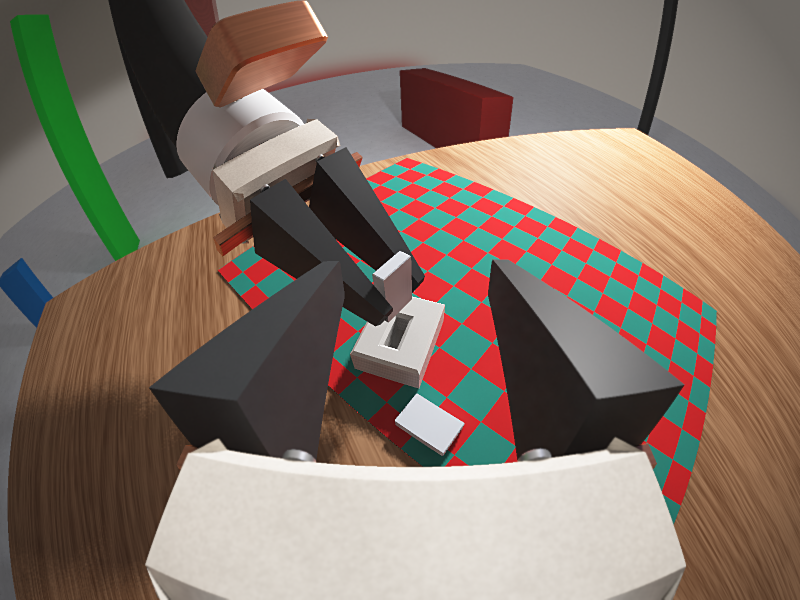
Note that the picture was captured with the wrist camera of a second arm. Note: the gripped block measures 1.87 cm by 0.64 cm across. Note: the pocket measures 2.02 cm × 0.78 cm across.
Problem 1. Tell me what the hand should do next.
Roll the gripped block 18 degrees counterclockwise, as seen from its rear end. Move the gripped block 0.5 mm left. Then push it straight in.
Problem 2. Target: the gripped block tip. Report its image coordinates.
(395, 308)
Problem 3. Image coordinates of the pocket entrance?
(396, 330)
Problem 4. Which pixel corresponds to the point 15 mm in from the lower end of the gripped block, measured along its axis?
(393, 287)
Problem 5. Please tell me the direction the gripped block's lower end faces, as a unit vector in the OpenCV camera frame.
[0.04, 0.65, 0.76]
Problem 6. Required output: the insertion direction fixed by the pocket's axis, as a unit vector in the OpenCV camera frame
[0.04, 0.65, 0.76]
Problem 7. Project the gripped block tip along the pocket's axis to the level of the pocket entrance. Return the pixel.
(397, 330)
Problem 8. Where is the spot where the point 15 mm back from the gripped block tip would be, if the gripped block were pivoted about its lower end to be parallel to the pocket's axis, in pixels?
(393, 287)
